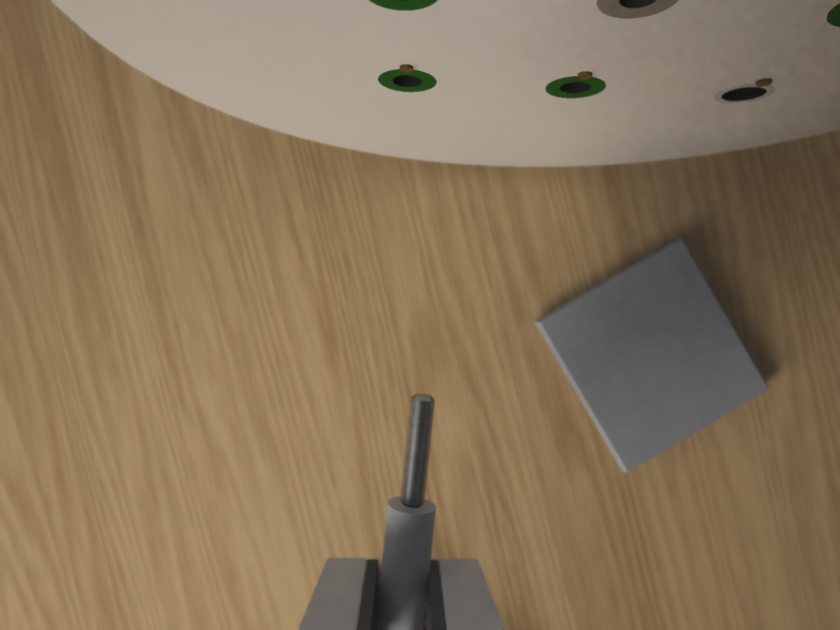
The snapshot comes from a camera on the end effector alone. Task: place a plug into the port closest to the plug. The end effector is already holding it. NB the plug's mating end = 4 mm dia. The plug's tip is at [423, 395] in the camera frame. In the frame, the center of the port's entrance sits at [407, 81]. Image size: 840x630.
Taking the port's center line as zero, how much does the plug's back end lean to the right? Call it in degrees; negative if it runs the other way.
-3

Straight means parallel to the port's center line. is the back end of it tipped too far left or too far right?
left

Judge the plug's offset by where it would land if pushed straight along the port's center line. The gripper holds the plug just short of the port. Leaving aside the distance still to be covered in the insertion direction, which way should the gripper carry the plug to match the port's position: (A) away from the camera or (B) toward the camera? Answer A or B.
B
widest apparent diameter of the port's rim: 30 px
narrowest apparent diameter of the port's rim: 12 px
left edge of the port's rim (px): [392, 80]
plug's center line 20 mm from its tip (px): [410, 516]
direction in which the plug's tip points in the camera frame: [0.10, -0.99, -0.03]
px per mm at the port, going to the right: 6.7
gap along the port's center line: 47.9 mm
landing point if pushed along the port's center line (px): [435, 97]
